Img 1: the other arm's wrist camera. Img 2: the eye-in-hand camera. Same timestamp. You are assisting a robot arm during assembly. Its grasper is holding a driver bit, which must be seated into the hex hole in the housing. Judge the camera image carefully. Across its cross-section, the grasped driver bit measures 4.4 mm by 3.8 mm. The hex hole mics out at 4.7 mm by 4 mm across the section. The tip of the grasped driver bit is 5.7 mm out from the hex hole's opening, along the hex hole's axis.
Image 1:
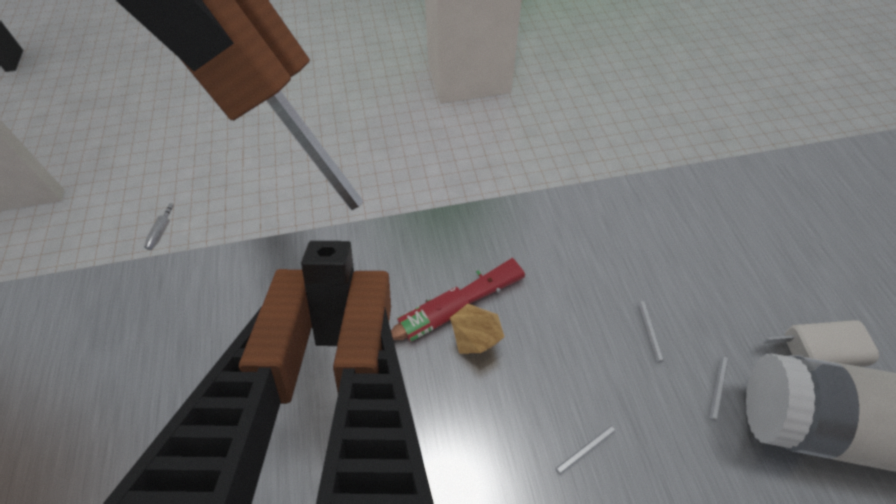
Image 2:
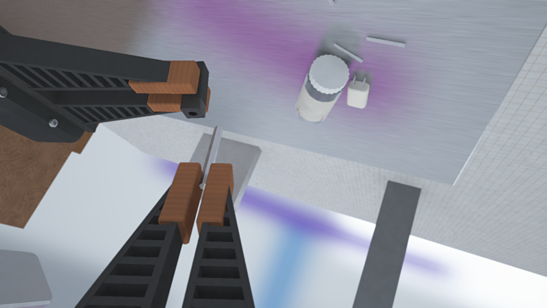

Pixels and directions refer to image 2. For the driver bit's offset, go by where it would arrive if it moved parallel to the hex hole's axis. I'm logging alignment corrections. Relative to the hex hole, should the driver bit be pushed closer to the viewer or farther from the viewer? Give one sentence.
It should be pushed closer to the viewer.
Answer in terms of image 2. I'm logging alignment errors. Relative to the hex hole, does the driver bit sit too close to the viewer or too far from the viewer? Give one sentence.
It sits too far from the viewer.
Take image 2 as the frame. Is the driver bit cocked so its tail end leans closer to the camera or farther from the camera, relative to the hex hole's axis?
Closer
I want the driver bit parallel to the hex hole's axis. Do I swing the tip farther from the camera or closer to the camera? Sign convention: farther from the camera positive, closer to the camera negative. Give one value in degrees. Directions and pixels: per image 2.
-31
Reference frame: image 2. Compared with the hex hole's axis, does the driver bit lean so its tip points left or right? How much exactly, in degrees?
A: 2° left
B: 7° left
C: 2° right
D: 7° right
D
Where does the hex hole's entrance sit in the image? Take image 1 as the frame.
(326, 251)
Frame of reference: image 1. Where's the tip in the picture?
(357, 205)
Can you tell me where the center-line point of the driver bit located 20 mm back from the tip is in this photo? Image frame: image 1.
(306, 139)
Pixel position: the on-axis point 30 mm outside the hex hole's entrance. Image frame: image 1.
(309, 131)
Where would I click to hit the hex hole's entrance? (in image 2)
(192, 113)
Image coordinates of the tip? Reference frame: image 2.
(218, 128)
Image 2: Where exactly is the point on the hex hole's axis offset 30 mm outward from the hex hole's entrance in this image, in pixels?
(187, 172)
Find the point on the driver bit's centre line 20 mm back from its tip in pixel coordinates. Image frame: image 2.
(212, 153)
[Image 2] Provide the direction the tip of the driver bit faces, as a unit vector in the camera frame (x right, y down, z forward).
[0.02, -0.63, 0.78]
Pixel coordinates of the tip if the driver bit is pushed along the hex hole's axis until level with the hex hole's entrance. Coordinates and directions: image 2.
(219, 118)
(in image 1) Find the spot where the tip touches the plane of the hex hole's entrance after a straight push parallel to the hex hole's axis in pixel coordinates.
(358, 225)
